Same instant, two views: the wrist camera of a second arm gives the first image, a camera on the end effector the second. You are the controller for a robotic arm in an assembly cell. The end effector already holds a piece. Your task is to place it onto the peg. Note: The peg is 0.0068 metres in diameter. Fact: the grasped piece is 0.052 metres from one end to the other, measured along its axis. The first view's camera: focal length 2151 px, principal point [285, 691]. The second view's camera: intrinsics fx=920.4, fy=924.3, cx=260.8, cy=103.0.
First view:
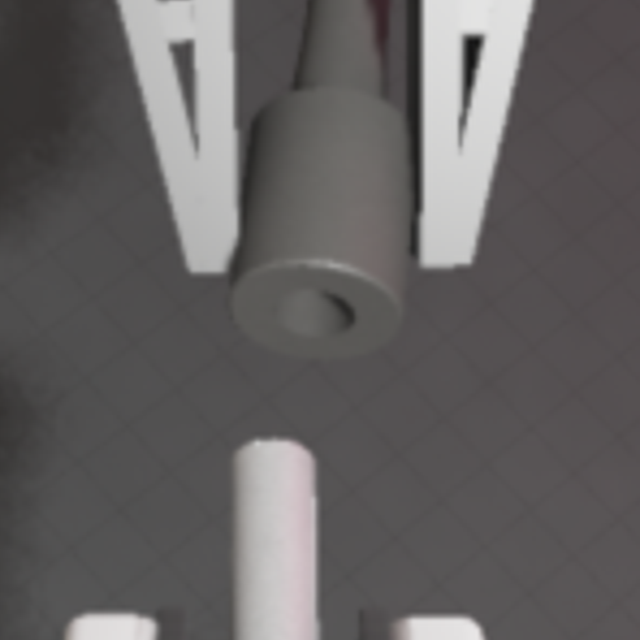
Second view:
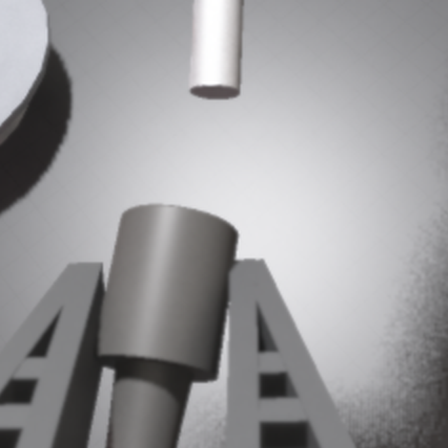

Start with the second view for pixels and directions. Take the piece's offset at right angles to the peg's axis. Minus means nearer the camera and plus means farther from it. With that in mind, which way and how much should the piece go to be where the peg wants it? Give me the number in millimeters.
-2 mm

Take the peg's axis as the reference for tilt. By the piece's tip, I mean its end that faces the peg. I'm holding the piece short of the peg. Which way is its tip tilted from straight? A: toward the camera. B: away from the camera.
B

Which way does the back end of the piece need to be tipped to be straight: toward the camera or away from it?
The back end needs to be tipped away from the camera.

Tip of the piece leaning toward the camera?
No

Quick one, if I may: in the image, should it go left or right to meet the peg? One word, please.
right

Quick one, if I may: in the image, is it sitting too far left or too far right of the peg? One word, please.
left

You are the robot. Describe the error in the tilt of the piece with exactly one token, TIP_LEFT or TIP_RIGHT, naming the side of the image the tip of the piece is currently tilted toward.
TIP_RIGHT
